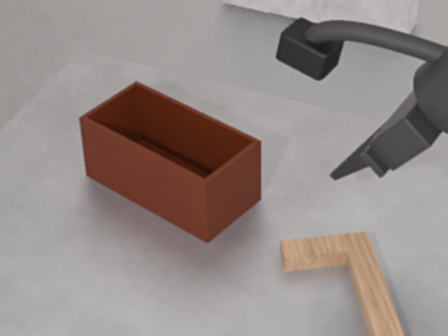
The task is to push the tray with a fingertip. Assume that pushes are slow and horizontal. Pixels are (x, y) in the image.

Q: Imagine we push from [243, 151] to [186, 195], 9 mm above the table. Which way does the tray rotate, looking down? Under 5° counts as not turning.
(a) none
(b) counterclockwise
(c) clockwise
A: c
